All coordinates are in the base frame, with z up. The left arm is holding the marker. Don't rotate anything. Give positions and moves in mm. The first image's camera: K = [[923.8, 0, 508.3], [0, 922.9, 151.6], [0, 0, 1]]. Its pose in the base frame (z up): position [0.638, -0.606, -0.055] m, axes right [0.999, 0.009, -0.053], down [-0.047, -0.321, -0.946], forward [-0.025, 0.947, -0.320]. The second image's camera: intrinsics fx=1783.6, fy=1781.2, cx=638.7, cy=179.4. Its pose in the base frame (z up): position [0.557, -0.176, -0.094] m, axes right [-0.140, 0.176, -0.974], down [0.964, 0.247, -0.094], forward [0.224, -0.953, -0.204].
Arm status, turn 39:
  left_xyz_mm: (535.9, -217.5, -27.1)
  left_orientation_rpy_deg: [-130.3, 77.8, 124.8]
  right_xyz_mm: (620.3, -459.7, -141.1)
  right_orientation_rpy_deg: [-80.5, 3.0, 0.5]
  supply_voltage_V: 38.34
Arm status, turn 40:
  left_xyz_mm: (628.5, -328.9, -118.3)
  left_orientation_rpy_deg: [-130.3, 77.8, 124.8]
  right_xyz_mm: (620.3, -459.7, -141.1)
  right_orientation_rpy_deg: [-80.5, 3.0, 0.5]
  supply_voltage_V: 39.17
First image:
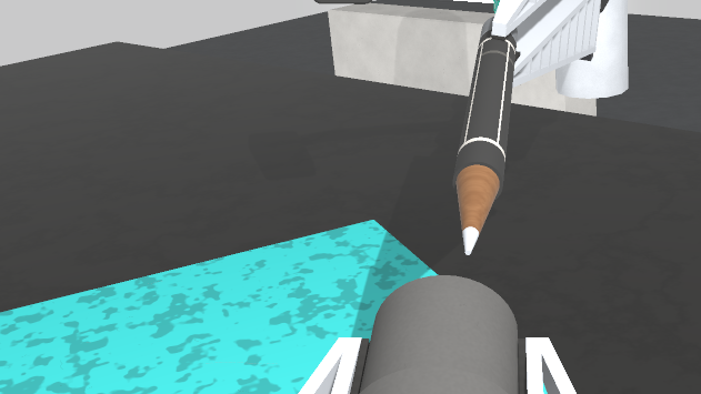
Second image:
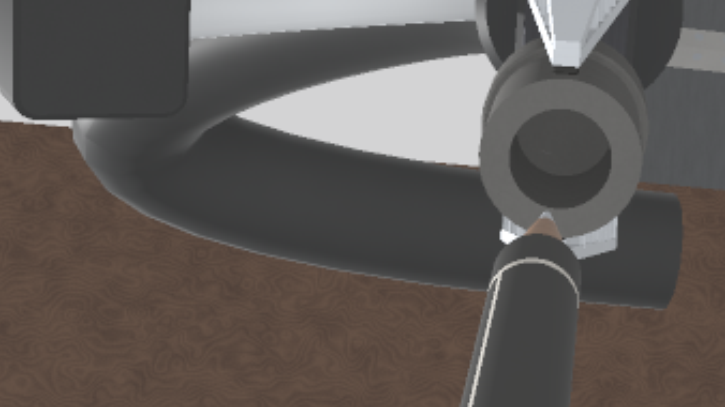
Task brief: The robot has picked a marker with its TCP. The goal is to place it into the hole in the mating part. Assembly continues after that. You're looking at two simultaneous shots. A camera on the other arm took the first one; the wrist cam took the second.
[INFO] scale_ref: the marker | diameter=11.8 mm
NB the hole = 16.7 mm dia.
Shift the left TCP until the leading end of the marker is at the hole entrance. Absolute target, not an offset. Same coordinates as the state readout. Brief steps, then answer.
Now at (628.5, -328.9, -118.3)
Move by (-3.2, -24.4, -4.9)
x: 628.5 - 3.2 = 625.3
y: -328.9 - 24.4 = -353.3
z: -118.3 - 4.9 = -123.2
Answer: (625.3, -353.3, -123.2)
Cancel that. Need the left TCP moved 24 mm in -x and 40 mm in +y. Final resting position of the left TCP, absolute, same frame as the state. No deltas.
(604.5, -288.9, -118.3)
